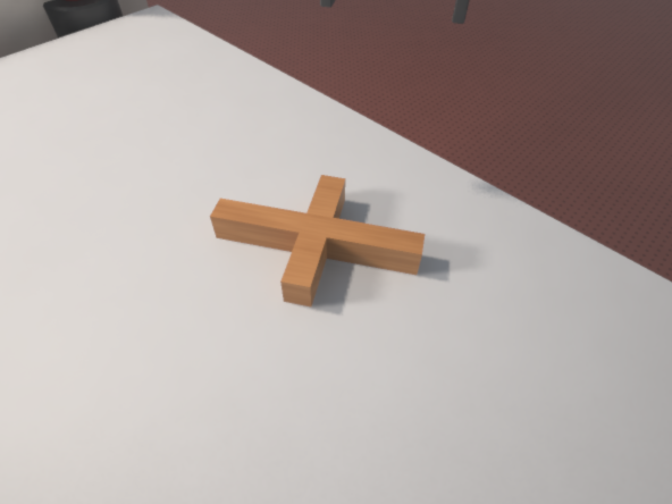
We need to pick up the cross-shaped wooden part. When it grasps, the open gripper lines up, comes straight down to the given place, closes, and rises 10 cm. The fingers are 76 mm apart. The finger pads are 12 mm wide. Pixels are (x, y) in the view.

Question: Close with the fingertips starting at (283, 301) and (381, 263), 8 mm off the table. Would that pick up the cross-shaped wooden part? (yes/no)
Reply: no
